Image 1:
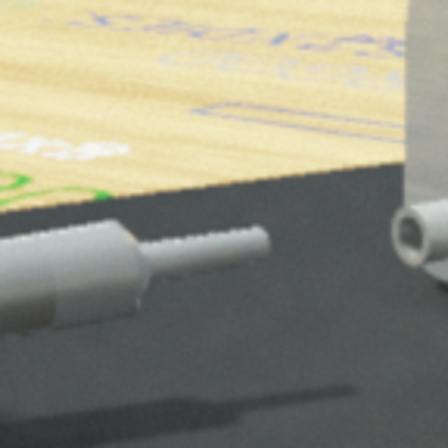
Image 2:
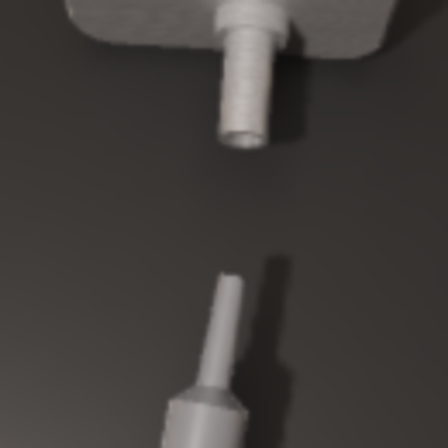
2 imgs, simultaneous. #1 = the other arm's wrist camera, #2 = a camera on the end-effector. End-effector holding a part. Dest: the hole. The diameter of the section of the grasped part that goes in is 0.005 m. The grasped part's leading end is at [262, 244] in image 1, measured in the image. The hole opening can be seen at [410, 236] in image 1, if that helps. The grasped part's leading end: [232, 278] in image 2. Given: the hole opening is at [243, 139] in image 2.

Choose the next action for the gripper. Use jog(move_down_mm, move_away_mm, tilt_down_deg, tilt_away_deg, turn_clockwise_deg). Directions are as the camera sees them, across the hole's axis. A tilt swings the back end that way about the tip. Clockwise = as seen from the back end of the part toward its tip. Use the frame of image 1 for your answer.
jog(2.0, 0.7, -1, -6, 0)
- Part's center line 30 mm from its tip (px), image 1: [44, 282]
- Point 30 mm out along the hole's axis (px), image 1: [216, 267]
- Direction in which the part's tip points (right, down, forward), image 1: [0.95, -0.14, 0.29]
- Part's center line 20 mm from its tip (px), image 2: [209, 407]
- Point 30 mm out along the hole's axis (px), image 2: [228, 324]
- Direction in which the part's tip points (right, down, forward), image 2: [0.18, -0.98, 0.03]
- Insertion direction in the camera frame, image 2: [0.09, -0.99, 0.08]
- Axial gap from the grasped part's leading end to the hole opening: 23.2 mm
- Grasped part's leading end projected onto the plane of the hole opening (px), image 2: [243, 135]
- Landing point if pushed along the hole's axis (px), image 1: [410, 220]

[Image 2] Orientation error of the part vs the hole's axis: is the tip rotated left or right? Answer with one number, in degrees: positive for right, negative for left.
5

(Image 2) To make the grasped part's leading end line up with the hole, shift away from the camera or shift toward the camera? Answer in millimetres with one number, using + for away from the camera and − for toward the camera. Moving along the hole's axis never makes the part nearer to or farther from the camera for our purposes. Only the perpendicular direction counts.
2.1
